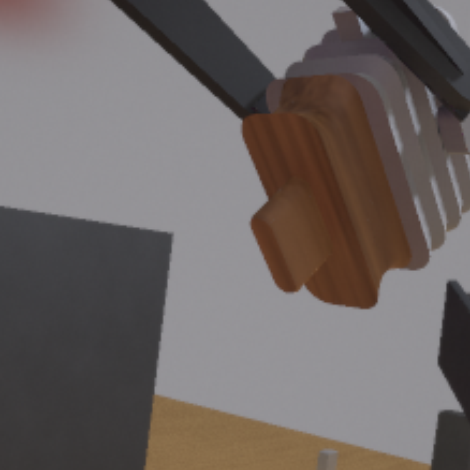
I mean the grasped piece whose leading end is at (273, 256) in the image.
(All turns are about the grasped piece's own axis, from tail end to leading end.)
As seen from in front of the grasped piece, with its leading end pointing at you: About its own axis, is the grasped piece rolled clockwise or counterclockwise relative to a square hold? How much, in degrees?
Clockwise, 31 degrees
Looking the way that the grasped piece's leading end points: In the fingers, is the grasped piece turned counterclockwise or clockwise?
Counterclockwise
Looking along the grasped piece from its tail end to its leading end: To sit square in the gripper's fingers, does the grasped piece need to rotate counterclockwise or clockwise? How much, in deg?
Clockwise, 31 degrees
